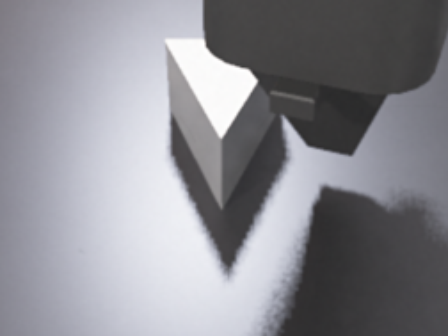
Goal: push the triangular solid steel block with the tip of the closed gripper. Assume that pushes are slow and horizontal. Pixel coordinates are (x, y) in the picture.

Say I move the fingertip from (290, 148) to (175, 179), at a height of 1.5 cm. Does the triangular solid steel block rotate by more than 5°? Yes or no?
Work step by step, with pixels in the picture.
In the picture, it goes mostly left.
The center of mass is at (223, 104). Projected to the push's height, it's at (223, 98).
The push's line passes below the center of mass.
Pushing left, below the center of mass, turns it clockwise.
Answer: Yes
